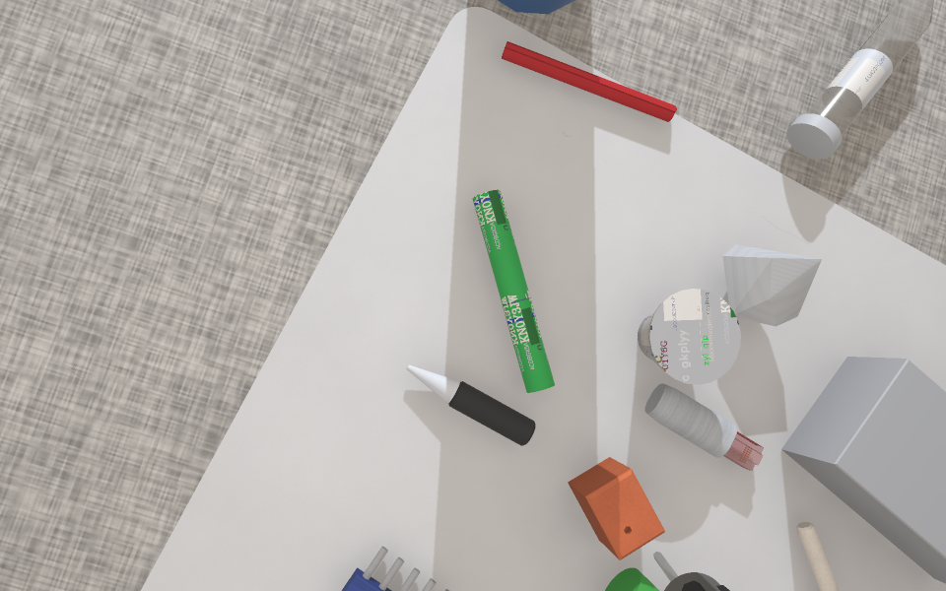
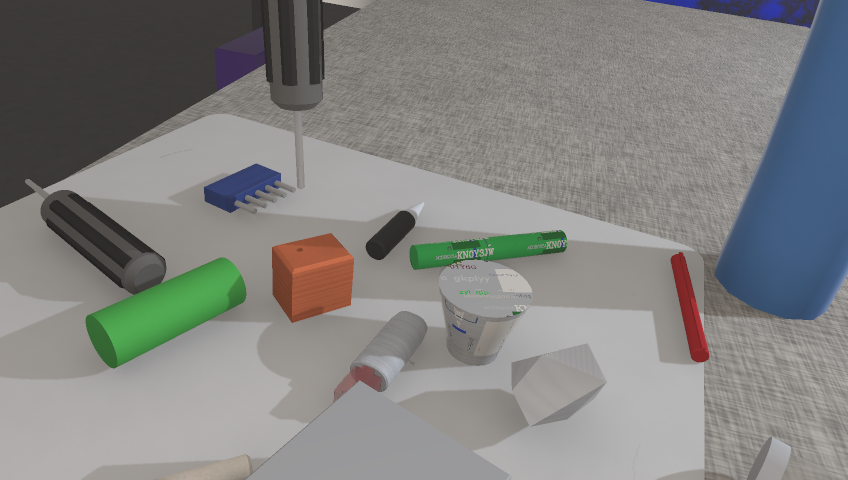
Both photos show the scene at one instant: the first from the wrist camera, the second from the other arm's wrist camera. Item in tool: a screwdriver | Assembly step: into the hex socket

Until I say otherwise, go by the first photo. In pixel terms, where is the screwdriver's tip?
(657, 555)
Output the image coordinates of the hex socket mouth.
(627, 530)
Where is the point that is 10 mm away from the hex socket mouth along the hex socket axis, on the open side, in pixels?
(637, 538)
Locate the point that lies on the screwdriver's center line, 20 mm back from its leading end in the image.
(676, 581)
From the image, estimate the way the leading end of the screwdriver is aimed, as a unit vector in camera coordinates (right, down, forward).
[0.00, 0.00, 1.00]
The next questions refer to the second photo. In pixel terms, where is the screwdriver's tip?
(301, 187)
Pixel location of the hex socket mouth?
(299, 249)
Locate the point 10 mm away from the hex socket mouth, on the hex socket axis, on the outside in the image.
(299, 229)
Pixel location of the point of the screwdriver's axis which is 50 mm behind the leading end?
(295, 60)
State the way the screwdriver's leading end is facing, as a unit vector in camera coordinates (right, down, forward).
[-0.04, 0.90, 0.43]
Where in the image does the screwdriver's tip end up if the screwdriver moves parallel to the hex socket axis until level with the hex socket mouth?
(300, 248)
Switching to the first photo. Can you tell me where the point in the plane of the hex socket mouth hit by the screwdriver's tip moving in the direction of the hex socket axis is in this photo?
(626, 529)
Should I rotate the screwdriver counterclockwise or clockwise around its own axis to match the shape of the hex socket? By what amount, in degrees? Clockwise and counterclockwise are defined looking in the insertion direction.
Can't tell exactly from this view: somewhere between 13° clockwise and 18° counterclockwise. I'd look again from closer, or from another side.
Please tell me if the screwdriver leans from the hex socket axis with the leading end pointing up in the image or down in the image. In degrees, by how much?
up, 4°
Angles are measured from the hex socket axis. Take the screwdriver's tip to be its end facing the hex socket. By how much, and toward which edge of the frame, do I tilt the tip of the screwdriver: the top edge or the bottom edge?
4° toward the bottom edge
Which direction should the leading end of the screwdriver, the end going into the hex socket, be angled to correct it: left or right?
left
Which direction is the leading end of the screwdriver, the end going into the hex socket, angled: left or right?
right
